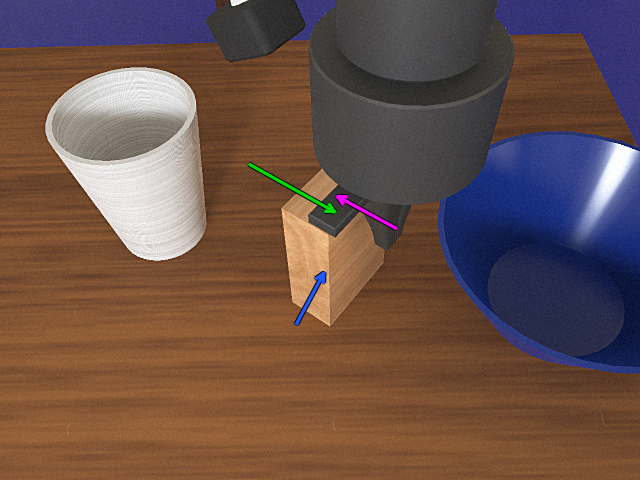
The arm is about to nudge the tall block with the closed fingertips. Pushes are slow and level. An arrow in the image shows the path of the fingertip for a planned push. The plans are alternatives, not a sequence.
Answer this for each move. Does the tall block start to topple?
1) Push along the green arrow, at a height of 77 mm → Yes
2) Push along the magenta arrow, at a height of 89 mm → Yes
